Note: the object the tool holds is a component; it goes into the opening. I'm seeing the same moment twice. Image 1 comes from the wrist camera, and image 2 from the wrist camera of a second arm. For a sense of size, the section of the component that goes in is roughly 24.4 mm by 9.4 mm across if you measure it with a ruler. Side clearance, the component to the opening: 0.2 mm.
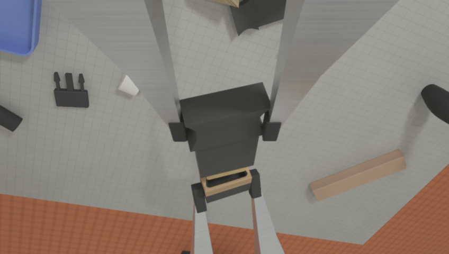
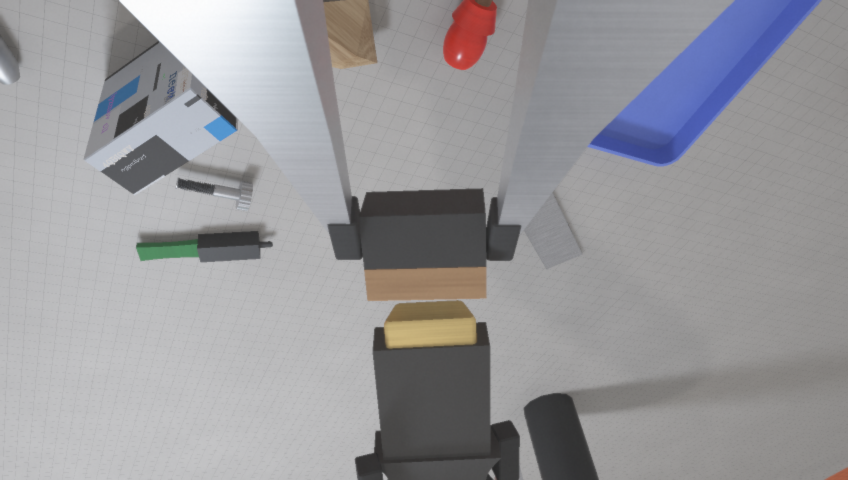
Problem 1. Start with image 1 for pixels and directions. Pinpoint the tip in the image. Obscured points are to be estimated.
(224, 168)

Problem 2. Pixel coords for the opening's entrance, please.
(224, 173)

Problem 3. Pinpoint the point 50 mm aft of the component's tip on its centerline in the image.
(225, 128)

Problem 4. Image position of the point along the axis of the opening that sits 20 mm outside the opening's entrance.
(224, 160)

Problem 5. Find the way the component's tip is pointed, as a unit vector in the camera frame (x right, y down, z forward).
[0.00, 0.49, 0.87]

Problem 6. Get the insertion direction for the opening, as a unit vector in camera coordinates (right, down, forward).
[0.00, 0.48, 0.88]

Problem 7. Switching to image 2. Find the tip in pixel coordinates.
(429, 310)

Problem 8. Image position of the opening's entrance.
(427, 285)

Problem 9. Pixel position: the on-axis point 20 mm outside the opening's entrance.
(431, 347)

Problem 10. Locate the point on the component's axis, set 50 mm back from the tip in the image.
(436, 449)

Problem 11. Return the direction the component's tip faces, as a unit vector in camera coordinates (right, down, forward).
[-0.05, -0.89, -0.46]

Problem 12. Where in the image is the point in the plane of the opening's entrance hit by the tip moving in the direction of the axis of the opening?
(427, 285)

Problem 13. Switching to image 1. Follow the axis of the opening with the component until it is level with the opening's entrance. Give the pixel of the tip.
(224, 173)

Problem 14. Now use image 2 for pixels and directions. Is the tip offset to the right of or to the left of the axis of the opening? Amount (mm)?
0.0 mm

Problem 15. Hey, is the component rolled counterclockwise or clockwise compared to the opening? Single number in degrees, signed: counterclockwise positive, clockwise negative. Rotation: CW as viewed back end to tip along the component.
-3

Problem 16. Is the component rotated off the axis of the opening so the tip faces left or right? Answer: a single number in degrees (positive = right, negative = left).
0
